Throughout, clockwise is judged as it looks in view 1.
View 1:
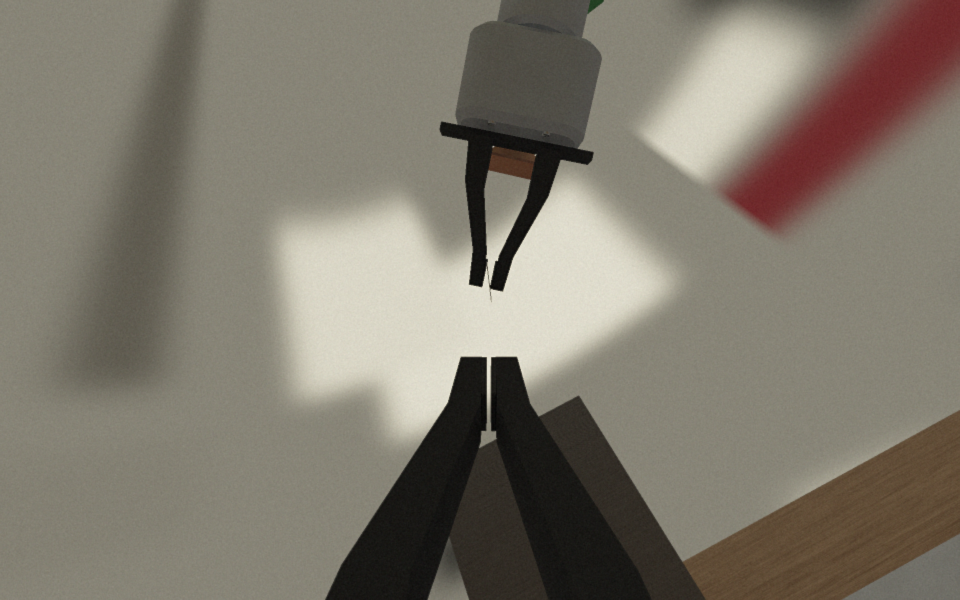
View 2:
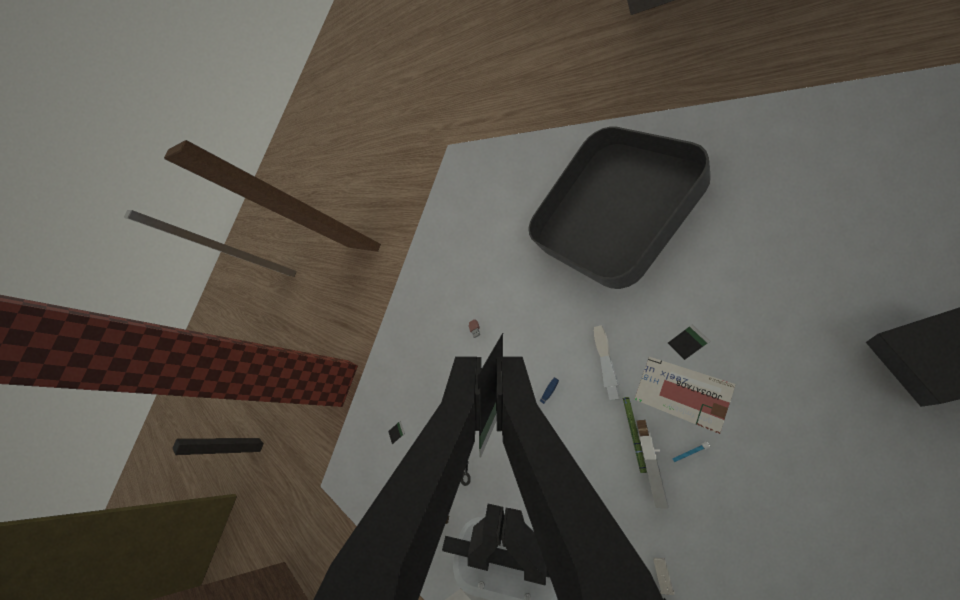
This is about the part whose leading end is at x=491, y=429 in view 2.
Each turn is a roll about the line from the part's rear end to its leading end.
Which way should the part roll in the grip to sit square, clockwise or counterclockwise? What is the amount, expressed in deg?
19° clockwise
